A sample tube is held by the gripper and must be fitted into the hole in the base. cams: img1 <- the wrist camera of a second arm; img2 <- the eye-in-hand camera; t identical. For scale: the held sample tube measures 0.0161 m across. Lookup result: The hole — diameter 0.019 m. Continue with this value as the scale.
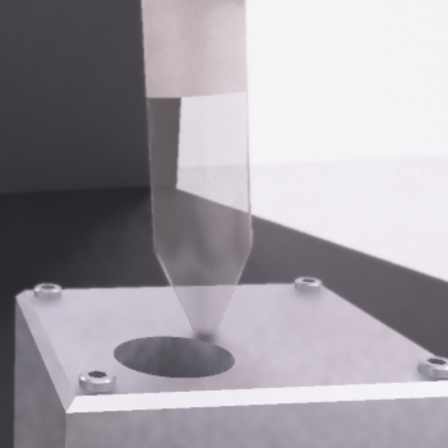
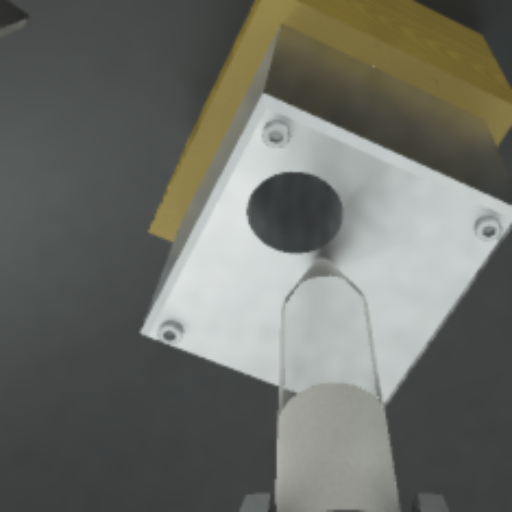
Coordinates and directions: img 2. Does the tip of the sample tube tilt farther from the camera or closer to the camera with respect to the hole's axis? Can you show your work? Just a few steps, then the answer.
Tip at [321, 266]
50 mm back along its center line: [336, 487]
If it were straight, that would be at [311, 504]
The difference has a component of 16.8 px closer to the camera
At about 5.22 px/mm, that's 16.8 / 5.22 = 3.2 mm
Its tail end leans asin(3.2 / 50) = 4° that way, so its tip points farther from the camera
So: farther
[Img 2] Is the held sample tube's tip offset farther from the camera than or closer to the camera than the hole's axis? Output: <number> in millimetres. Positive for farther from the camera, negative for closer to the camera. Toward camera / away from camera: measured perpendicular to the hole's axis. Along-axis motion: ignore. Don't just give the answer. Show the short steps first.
Img 2: tip at [321, 266], hole at [294, 213]
Img 1: tip at [205, 330], hole at [173, 355]
Let g be the gap along the axis, d the offset away from img 2's camera, and s the offset to the right in img 2
s ≈ 6.2 mm
In img 2 it looks 9.8 mm out along the axis: 0.56 g + 0.83 d - 0.03 s = 9.8
In img 1 it looks 4.6 mm out along the axis: 0.94 g + 0.22 d + 0.26 s = 4.6
Solving: g = 0.4 mm, d = 11.7 mm
So: +11.7
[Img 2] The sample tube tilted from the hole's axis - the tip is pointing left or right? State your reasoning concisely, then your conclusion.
Tip at [321, 266]
50 mm back along its center line: [336, 487]
If it were straight, that would be at [311, 504]
The difference has a component of 23.3 px right
At about 7.38 px/mm, that's 23.3 / 7.38 = 3.2 mm
Its tail end leans asin(3.2 / 50) = 4° that way, so its tip points left
So: left
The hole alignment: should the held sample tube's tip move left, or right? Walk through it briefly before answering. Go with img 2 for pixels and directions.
Tip at [321, 266], hole at [294, 213]
Gap along the axis ≈ 0.5 mm
Pushed straight in, it lands at [322, 264]
Its miss has a component of 30.9 px right
Scale that way ≈ 5.01 px/mm
Offset = 30.9 / 5.01 = 6.2 mm
So: left
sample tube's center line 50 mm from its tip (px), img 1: [194, 28]
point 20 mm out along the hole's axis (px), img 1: [179, 232]
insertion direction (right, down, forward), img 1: [-0.01, 0.97, 0.23]
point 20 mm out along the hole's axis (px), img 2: [287, 281]
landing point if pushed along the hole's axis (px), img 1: [205, 333]
